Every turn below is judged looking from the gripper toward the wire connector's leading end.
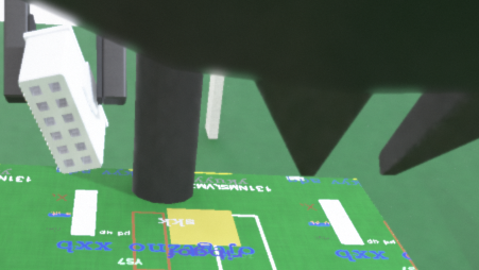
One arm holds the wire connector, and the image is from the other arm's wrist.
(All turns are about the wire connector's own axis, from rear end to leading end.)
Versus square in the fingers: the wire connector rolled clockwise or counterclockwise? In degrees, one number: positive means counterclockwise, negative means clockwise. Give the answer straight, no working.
-17.5

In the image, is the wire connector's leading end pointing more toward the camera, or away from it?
Toward
